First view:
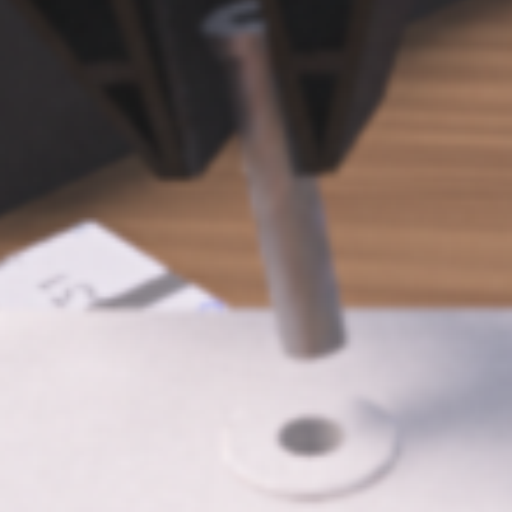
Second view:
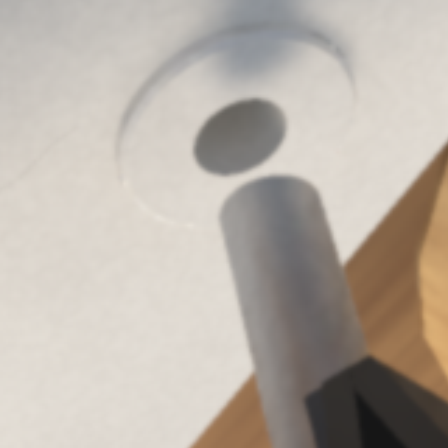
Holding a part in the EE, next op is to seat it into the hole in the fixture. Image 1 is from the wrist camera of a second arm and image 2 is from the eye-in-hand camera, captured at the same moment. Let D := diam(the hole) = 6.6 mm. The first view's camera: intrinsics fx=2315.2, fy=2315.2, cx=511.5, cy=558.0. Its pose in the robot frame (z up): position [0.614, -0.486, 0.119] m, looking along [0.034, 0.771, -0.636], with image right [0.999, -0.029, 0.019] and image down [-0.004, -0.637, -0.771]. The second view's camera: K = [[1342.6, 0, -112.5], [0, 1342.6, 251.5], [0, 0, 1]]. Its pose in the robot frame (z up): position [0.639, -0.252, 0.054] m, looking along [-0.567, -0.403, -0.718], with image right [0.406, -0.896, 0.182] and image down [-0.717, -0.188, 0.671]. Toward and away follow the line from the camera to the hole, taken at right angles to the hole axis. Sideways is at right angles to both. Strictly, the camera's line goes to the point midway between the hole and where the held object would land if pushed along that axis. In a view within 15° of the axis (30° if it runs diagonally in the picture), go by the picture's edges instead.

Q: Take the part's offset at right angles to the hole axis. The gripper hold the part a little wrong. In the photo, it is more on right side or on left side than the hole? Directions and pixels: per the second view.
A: Left side
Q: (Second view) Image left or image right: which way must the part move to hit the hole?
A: Image right
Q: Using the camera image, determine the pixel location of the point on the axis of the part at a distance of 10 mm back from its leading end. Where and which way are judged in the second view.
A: (303, 335)
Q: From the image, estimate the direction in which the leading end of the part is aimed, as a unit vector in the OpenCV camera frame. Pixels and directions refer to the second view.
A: [0.00, -0.73, 0.68]
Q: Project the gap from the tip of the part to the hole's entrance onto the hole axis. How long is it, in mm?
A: 8.9 mm
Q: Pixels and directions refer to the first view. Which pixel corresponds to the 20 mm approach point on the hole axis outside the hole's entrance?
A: (303, 256)
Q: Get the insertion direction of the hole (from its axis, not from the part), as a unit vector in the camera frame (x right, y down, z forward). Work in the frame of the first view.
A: [-0.02, 0.77, 0.64]
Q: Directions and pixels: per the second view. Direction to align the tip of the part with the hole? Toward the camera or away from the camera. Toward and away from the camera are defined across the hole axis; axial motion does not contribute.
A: away
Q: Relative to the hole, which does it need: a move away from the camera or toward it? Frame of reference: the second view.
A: away
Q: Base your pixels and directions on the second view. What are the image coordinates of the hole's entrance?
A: (240, 138)
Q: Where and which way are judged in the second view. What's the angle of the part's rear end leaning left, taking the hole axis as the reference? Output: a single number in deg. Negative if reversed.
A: 11
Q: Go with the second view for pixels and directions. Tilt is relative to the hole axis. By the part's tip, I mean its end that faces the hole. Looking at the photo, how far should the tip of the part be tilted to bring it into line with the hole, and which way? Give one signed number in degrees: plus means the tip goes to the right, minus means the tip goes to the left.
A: -11°
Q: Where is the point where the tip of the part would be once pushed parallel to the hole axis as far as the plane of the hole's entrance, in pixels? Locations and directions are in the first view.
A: (317, 422)
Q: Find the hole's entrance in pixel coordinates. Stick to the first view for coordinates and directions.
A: (311, 436)
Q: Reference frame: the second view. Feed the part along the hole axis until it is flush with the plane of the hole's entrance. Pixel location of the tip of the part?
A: (218, 124)
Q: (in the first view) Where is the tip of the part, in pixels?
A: (314, 344)
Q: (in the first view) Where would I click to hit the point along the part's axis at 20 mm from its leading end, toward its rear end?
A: (275, 144)
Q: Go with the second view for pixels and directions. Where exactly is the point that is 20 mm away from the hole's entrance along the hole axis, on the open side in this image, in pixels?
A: (369, 351)
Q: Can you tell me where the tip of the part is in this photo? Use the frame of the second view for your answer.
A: (269, 210)
